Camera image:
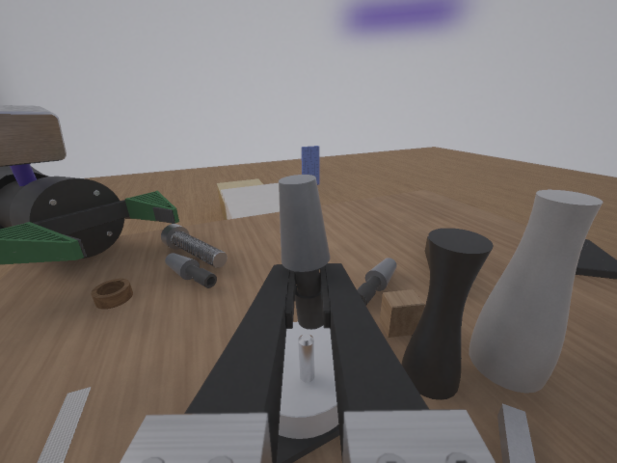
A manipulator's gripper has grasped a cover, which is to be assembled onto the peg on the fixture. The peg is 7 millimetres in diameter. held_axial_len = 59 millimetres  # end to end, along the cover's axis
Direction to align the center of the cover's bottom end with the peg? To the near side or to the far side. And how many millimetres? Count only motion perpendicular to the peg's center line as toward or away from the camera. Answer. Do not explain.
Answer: 0.8 mm to the far side
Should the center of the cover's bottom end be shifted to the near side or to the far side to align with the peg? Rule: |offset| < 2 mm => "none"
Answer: none
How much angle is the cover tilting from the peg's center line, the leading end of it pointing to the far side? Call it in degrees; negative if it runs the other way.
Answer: 0.0
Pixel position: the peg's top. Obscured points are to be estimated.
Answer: (306, 337)
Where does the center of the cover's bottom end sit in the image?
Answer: (312, 319)
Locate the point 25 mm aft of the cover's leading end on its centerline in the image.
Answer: (306, 268)
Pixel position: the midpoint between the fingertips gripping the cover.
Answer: (307, 269)
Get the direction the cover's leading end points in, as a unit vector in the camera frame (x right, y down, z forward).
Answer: [0.09, 0.91, 0.41]
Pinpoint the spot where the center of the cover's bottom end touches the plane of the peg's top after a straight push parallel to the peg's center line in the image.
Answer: (312, 338)
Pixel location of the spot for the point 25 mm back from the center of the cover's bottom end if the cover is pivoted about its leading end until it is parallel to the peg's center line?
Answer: (311, 268)
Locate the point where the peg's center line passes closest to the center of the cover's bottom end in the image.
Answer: (305, 318)
